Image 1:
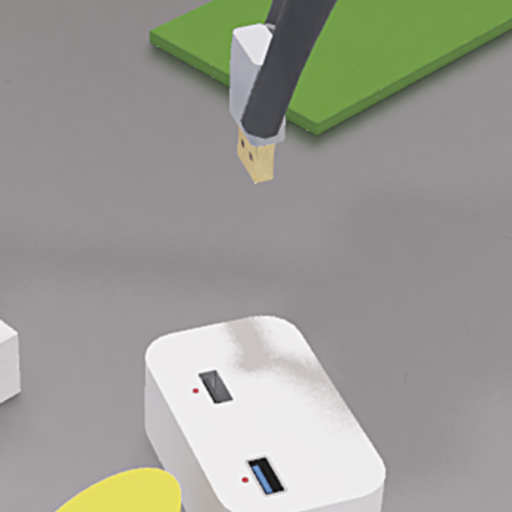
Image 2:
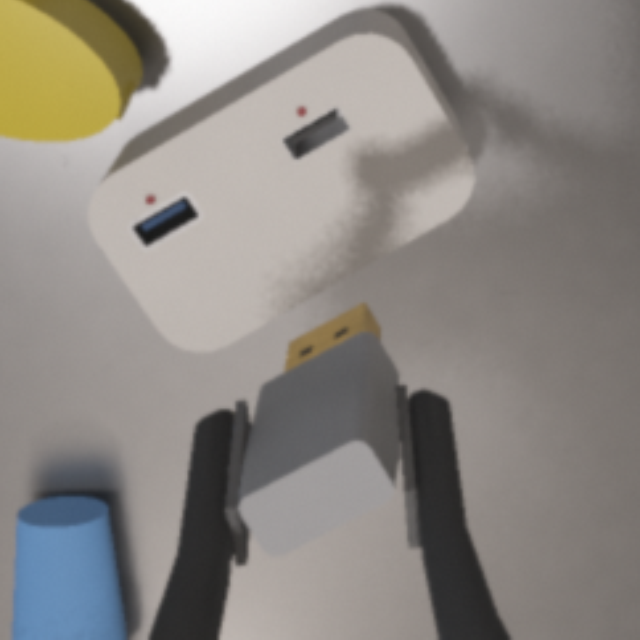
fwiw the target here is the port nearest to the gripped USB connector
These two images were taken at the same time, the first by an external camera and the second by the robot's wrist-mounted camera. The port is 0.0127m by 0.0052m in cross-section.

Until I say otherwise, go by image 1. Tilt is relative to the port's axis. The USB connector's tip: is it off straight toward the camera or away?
Away, by 2°.

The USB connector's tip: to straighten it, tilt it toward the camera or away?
Toward, by 2°.

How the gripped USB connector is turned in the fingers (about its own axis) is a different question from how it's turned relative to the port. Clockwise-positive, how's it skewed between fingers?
-25°

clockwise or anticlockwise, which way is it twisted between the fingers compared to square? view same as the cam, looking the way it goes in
anticlockwise

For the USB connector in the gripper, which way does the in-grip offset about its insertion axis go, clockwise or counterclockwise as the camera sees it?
counterclockwise

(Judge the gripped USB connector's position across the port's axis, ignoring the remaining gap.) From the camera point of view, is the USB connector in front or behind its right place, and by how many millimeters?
Behind, 3.7 mm

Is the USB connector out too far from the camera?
Yes

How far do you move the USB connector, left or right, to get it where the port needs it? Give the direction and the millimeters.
7.1 mm left
